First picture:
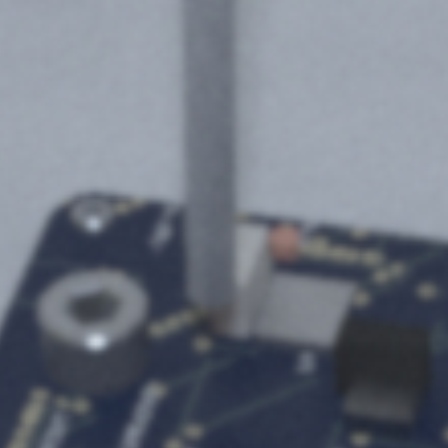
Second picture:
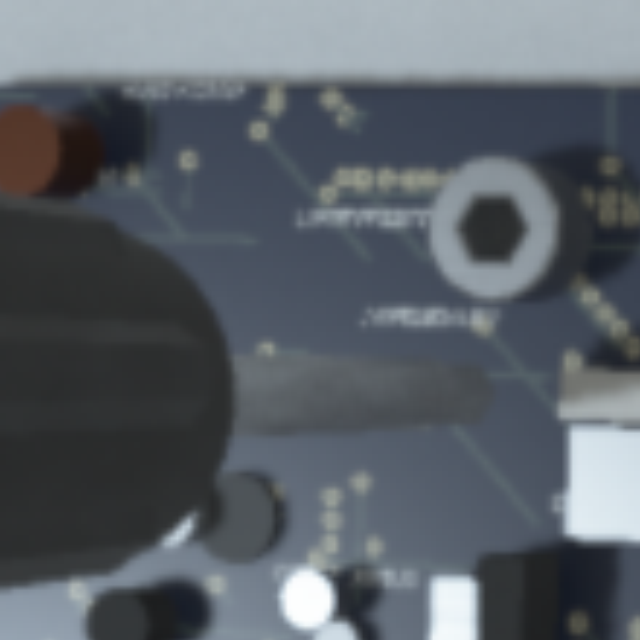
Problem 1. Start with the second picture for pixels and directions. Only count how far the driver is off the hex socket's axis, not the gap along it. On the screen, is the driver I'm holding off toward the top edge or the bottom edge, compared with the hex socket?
bottom
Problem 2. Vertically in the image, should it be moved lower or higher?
Higher
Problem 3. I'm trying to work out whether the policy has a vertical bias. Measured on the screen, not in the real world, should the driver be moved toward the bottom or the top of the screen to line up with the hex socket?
Top
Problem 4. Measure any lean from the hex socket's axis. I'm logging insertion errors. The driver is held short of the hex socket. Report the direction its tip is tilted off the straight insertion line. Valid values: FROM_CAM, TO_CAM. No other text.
FROM_CAM
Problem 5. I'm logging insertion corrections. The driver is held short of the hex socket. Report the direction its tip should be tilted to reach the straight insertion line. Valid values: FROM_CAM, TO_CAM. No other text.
TO_CAM
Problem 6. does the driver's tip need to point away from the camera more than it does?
no
